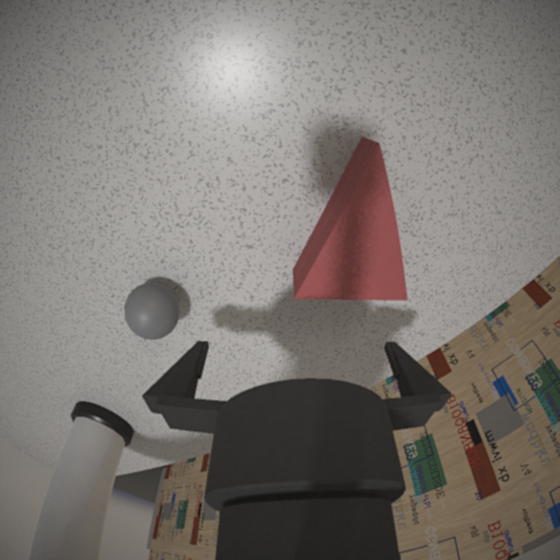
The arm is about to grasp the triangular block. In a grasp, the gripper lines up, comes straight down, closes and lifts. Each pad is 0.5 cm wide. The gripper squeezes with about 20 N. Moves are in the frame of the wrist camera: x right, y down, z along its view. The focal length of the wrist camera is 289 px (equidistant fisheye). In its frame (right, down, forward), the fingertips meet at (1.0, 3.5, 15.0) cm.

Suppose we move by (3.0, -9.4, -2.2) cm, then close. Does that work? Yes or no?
Yes
